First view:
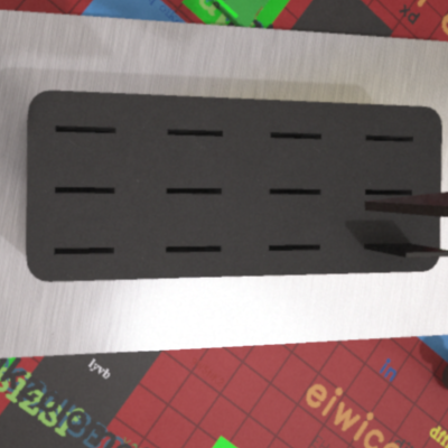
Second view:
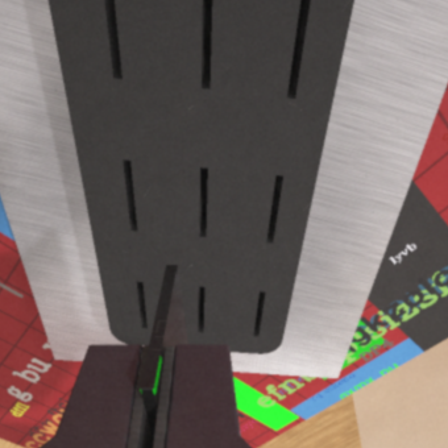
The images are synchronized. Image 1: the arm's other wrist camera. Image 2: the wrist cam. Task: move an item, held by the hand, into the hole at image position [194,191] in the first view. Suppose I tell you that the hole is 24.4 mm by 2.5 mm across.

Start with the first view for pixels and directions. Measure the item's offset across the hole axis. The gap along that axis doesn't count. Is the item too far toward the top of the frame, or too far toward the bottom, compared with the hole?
Too far toward the top
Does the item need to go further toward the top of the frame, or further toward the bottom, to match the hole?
Further toward the bottom
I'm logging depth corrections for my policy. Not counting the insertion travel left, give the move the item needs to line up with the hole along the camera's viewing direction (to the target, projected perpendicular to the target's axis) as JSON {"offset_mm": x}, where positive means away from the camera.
{"offset_mm": -17.0}
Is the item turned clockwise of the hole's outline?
No.
